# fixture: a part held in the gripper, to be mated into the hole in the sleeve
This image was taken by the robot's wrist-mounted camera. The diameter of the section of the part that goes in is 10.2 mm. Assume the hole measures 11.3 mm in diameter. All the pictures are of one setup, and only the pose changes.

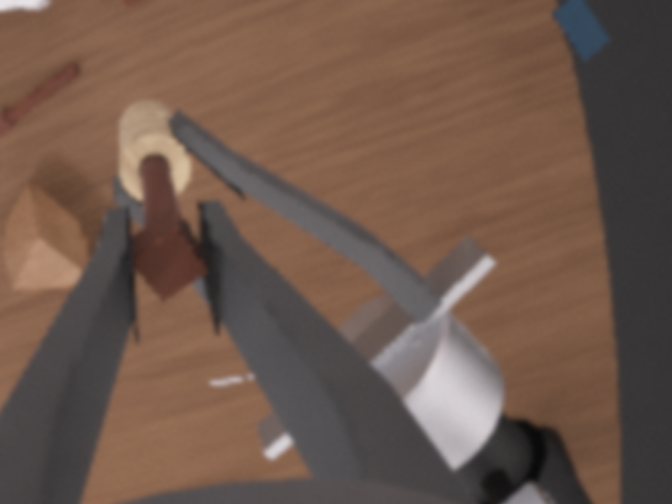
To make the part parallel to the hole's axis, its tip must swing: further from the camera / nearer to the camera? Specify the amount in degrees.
0 degrees
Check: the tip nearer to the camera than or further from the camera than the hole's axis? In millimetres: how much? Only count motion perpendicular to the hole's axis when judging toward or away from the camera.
0 mm
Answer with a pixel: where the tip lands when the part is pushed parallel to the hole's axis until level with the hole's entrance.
[155, 169]

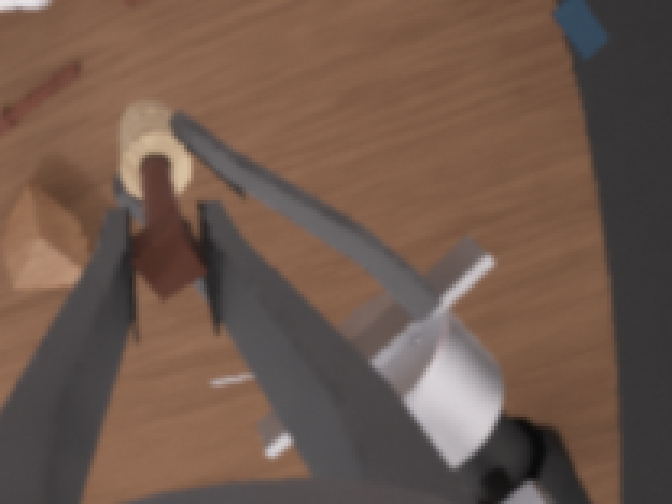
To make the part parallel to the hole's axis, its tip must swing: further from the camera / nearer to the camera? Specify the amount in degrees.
0 degrees
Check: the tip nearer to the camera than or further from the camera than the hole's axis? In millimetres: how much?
0 mm
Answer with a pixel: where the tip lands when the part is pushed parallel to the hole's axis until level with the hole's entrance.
[154, 168]

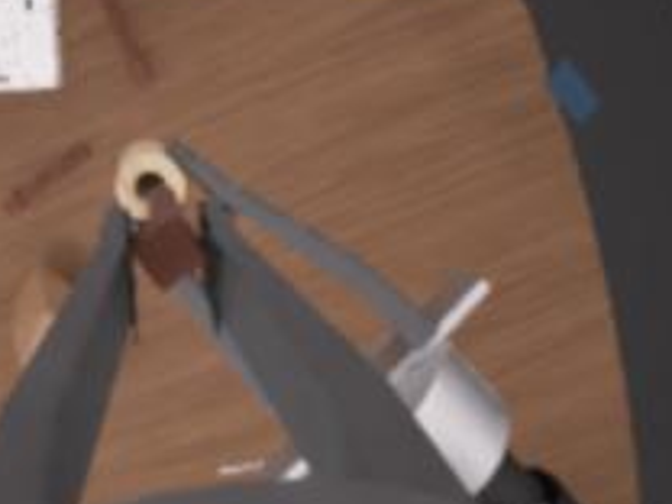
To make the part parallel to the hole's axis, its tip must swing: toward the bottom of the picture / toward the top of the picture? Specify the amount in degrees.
down, 1 degree
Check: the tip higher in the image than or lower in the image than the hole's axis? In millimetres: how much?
lower, 3 mm
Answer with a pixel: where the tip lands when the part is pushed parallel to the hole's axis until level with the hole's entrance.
[161, 194]

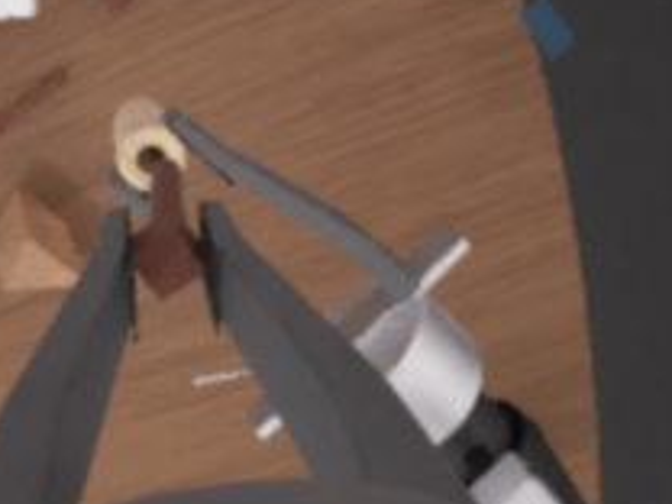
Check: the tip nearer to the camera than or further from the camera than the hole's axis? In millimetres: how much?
0 mm
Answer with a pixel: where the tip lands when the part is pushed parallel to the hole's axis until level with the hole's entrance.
[160, 156]
